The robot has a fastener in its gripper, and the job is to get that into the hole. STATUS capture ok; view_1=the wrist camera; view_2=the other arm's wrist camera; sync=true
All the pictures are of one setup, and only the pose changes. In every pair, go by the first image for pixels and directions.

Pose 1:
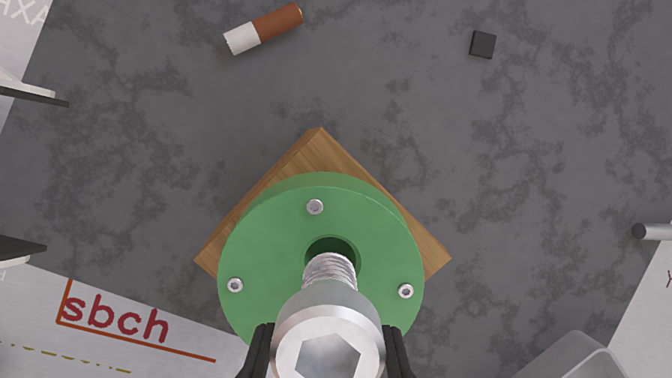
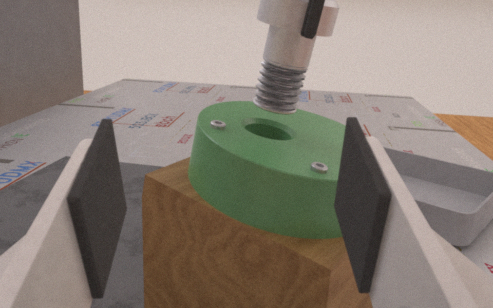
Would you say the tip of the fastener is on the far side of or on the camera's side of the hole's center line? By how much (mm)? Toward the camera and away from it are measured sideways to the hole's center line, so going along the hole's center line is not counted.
0 mm
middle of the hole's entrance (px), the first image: [330, 263]
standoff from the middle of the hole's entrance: 10 mm

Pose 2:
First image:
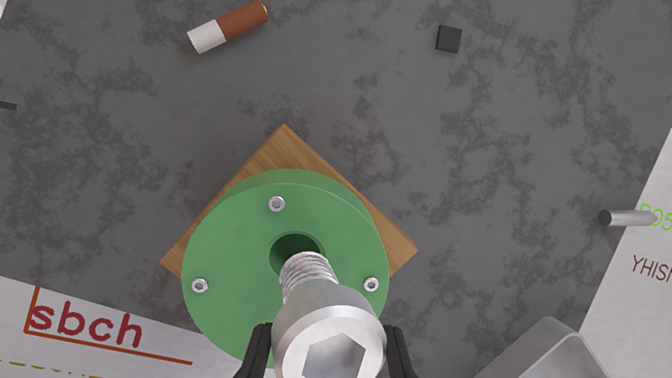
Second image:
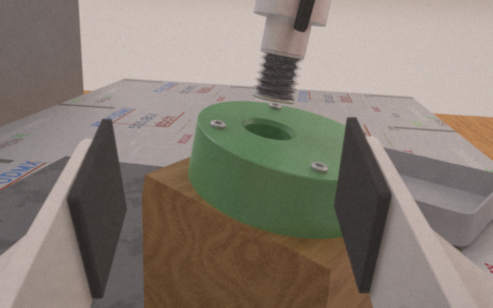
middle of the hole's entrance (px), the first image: [294, 259]
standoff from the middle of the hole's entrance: 12 mm

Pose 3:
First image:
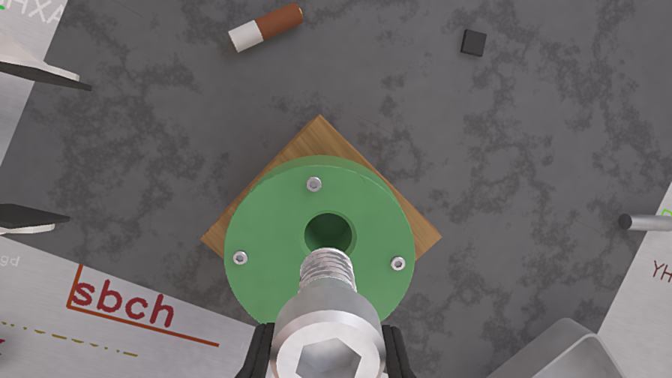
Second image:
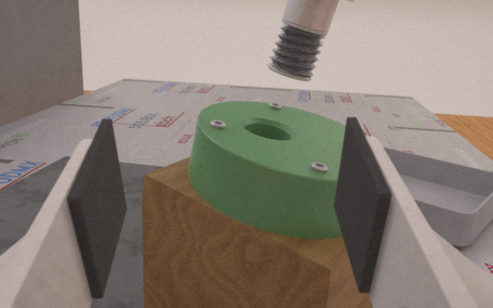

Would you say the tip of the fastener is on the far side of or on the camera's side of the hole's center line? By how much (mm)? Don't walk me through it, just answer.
3 mm to the far side
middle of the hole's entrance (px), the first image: [328, 237]
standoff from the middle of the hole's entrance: 25 mm

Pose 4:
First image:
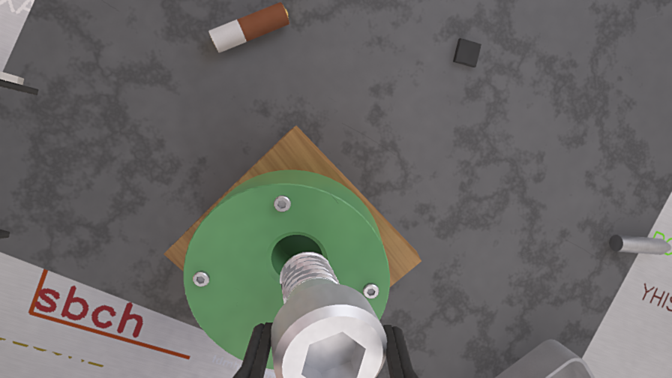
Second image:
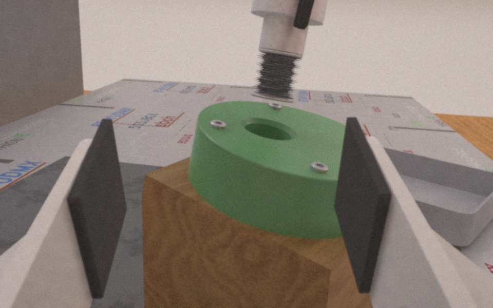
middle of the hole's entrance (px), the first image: [296, 260]
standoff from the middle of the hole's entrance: 12 mm
